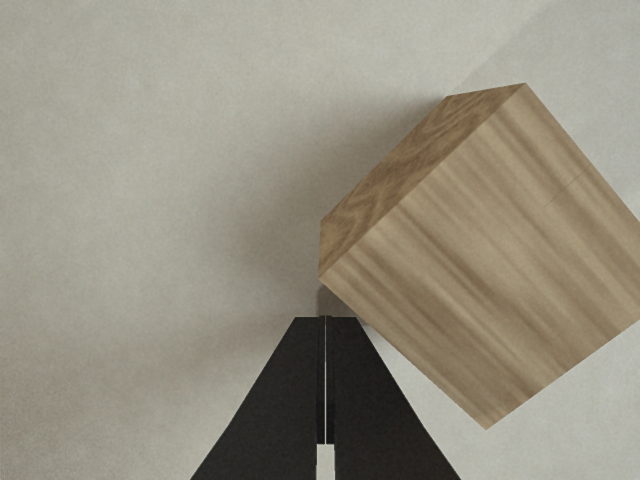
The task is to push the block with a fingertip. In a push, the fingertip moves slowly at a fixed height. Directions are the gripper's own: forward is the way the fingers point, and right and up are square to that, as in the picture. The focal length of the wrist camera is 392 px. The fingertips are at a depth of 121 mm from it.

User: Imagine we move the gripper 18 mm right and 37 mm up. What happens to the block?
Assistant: It slides, and turns clockwise by about 20° (seen from above).
